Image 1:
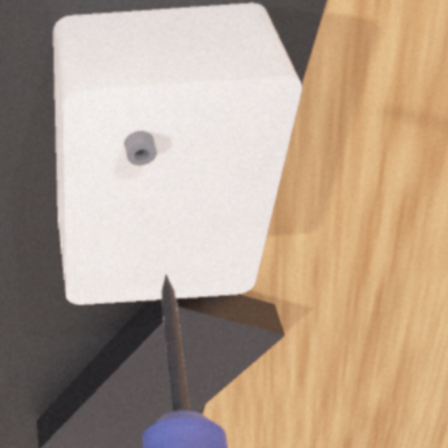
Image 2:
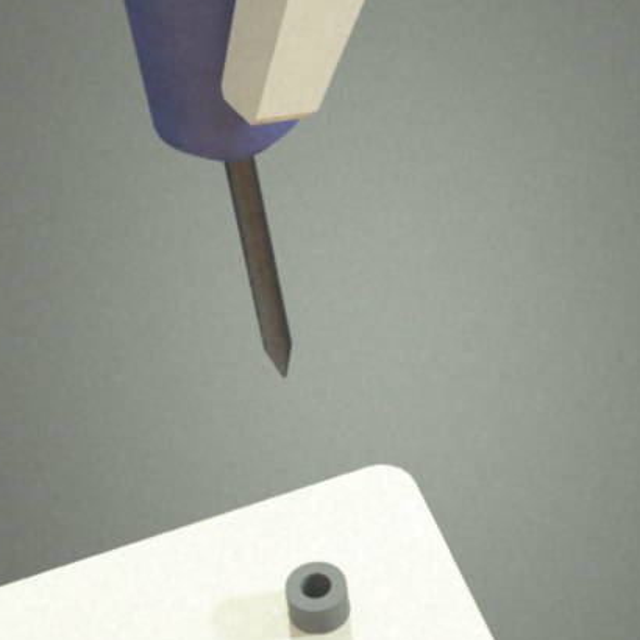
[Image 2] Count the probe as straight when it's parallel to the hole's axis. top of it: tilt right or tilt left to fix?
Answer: right

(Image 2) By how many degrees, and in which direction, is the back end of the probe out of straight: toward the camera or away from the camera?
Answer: 4°, away from the camera
